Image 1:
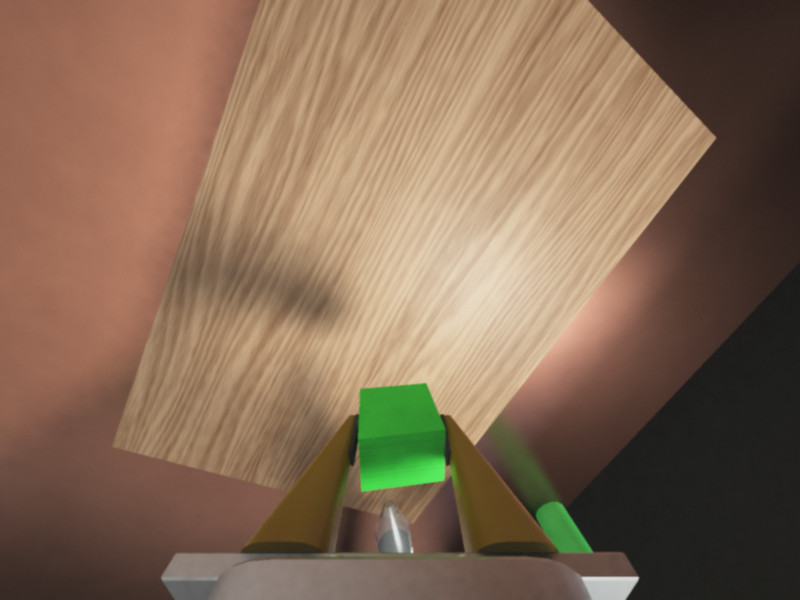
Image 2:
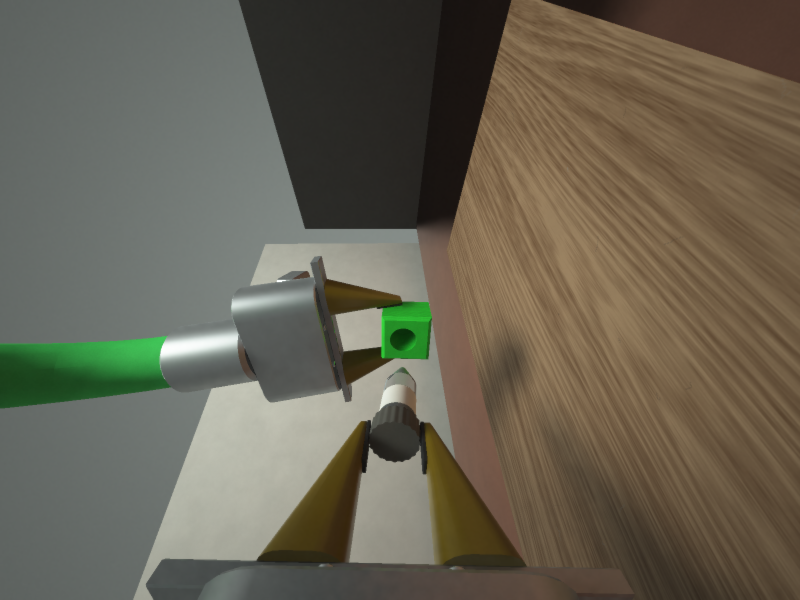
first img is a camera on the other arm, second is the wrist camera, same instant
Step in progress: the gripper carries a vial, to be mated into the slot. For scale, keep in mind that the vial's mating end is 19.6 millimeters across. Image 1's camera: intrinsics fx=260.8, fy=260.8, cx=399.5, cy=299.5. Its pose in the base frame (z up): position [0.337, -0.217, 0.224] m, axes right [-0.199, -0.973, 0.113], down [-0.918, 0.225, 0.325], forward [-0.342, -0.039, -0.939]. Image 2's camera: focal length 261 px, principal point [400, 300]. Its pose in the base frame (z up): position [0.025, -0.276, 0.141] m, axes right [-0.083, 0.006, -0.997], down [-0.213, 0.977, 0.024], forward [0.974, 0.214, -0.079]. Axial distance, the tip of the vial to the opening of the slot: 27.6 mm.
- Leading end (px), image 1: [388, 503]
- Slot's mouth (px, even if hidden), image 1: [399, 460]
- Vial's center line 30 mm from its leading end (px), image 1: [394, 547]
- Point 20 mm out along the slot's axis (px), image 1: [400, 490]
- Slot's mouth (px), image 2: [403, 340]
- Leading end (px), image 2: [402, 370]
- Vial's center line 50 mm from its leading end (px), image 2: [396, 426]
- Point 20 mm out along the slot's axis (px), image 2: [403, 355]
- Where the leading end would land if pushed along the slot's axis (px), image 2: [402, 347]
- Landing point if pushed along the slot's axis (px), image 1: [386, 462]
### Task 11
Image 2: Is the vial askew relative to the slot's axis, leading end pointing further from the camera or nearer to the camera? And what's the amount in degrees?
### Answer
Further, 5°
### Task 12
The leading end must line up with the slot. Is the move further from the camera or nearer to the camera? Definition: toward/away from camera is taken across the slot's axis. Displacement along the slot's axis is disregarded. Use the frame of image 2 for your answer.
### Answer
Nearer
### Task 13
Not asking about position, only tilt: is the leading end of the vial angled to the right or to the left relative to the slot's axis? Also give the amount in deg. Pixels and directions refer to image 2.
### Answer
Right, 4°
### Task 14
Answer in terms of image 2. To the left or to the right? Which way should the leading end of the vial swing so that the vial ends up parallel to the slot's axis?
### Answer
Left
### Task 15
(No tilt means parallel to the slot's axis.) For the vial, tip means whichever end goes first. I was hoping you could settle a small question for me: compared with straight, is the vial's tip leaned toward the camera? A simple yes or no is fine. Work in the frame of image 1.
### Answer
No
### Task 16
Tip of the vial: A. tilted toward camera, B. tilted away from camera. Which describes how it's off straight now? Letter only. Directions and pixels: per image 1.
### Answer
B
